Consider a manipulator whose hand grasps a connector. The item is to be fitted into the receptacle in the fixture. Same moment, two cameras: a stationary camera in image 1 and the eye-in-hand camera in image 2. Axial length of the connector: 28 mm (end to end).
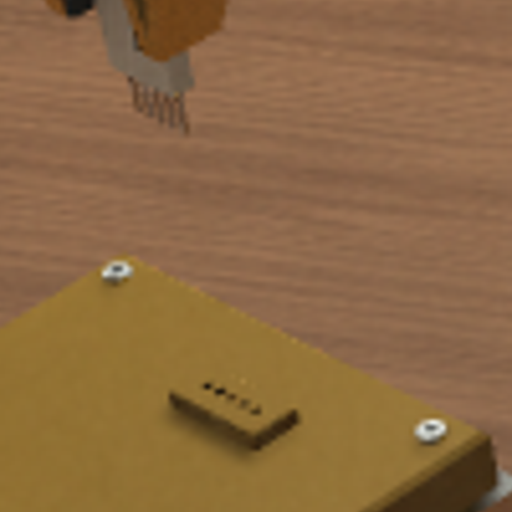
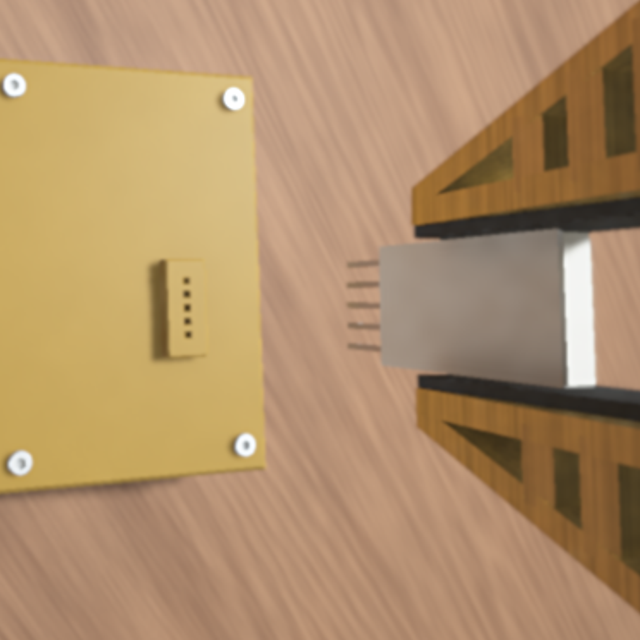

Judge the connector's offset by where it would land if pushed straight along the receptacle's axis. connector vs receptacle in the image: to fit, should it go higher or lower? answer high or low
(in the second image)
low
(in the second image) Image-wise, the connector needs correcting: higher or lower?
Lower
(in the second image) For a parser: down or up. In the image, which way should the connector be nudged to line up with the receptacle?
down
